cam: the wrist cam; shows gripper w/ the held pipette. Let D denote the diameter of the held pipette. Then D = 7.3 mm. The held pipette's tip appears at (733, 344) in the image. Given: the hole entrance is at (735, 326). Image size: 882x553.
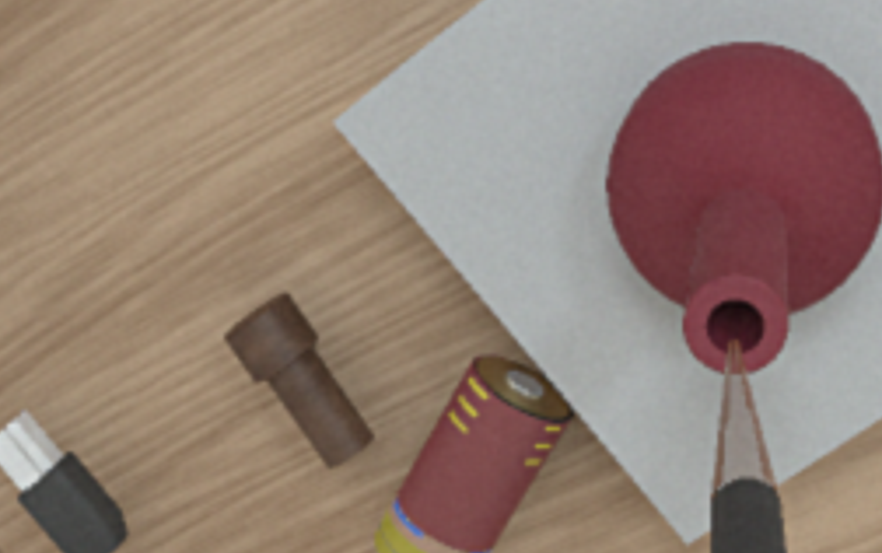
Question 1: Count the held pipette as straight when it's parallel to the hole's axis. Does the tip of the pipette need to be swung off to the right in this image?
Yes.
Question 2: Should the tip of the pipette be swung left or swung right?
It should be swung right.
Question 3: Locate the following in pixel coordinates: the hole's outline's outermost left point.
(706, 324)
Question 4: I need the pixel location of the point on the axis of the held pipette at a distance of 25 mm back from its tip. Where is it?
(738, 410)
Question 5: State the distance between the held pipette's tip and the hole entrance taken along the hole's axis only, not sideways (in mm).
12
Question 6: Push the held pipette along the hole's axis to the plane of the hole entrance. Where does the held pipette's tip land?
(735, 318)
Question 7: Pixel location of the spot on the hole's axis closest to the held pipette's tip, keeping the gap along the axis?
(733, 353)
